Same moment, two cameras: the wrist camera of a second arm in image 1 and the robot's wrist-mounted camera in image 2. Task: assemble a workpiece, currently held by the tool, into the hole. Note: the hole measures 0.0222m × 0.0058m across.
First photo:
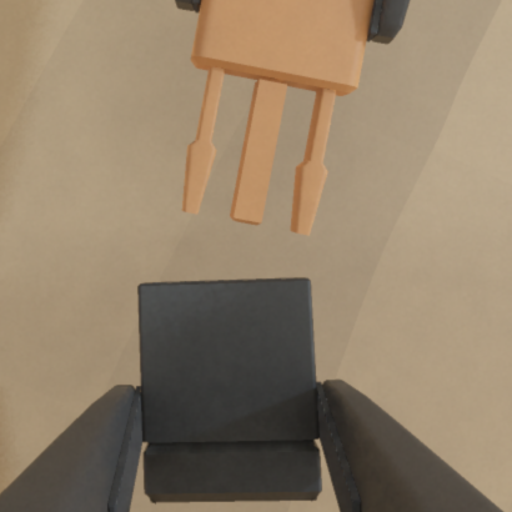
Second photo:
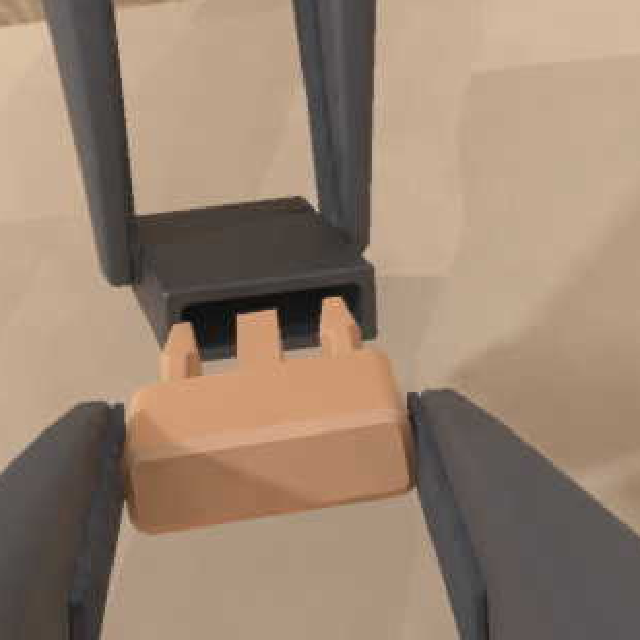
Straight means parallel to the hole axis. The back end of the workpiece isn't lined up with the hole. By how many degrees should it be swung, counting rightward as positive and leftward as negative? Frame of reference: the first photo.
-13.2°

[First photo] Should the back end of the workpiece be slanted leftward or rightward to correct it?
It should be slanted leftward.

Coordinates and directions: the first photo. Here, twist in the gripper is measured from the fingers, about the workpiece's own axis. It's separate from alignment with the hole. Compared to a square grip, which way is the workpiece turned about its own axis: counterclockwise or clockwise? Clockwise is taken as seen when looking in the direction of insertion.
counterclockwise

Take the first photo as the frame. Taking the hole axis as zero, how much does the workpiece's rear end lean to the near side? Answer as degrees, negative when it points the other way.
4.5

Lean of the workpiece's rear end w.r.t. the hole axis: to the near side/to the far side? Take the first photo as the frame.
near side

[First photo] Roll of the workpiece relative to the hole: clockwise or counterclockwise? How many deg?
counterclockwise, 6.8 deg

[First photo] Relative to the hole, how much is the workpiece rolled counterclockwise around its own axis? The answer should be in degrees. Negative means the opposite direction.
6.8

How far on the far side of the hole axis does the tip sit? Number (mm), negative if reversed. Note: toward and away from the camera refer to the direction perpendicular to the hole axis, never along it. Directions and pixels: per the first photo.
-1.8

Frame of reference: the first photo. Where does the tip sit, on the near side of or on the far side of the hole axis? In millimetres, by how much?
near side, 1.8 mm
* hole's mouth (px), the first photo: x=223, y=280
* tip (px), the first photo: x=244, y=222
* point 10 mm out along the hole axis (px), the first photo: x=220, y=215
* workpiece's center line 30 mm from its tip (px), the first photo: x=281, y=29
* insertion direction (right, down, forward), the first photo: [0.03, 0.99, -0.12]
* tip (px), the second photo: x=260, y=332
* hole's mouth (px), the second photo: x=272, y=316
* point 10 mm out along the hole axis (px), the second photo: x=295, y=348
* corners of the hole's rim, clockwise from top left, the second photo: x=179, y=305, x=361, y=281, x=363, y=327, x=182, y=351
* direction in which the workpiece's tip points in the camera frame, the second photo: [0.07, -0.10, 0.99]
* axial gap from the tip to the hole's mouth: 8.6 mm
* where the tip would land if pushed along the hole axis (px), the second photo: x=242, y=305
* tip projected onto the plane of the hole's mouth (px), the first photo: x=247, y=279

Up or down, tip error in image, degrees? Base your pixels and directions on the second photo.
Down 3.6°
